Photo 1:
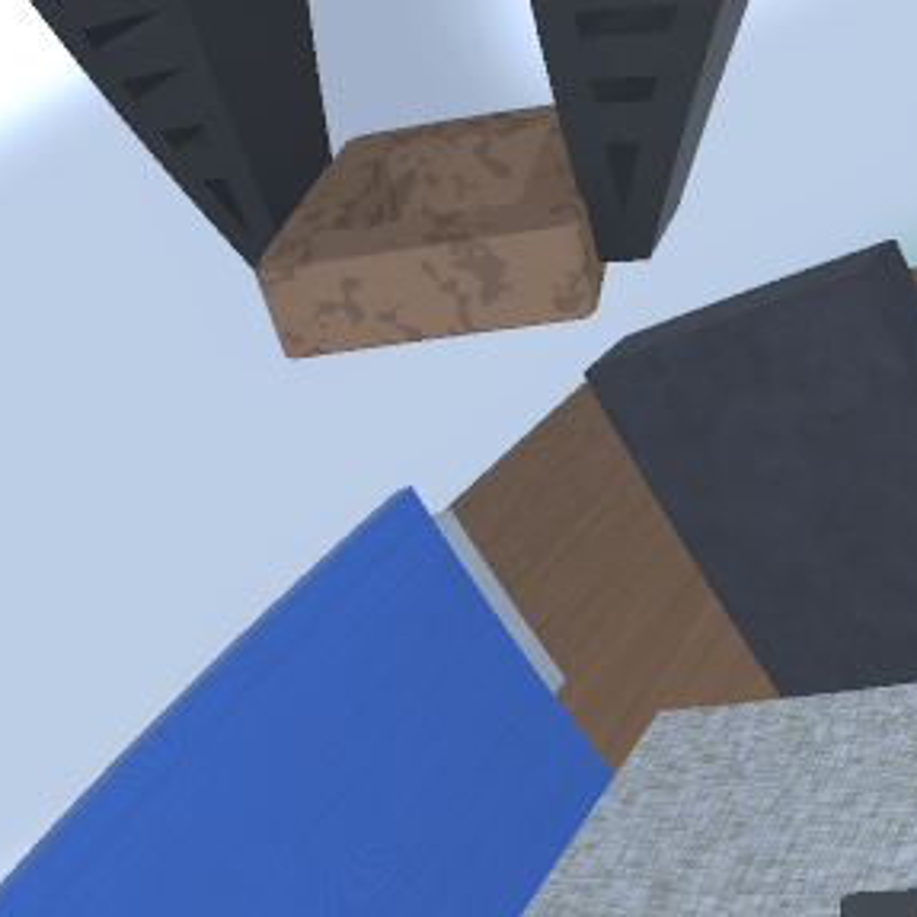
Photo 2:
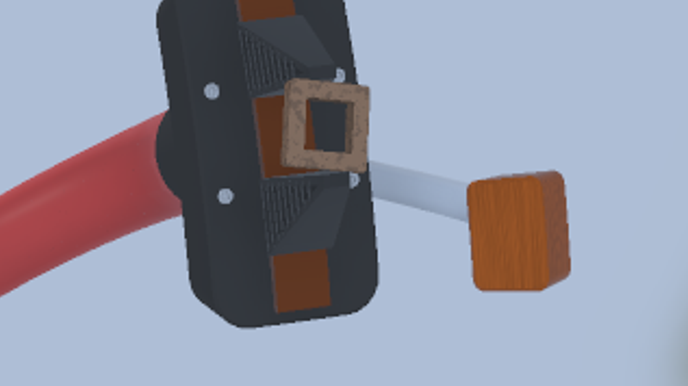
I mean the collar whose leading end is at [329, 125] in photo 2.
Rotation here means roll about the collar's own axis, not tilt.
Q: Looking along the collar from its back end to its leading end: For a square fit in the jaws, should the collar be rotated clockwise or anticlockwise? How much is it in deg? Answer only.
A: 12 degrees clockwise
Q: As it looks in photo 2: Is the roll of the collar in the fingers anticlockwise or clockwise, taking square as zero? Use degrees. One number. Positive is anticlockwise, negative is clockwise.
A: -12
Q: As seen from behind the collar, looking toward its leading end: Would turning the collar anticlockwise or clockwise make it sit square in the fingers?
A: Clockwise
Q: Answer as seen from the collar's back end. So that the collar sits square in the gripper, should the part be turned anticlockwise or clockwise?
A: Clockwise
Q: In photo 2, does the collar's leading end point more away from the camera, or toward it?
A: Toward
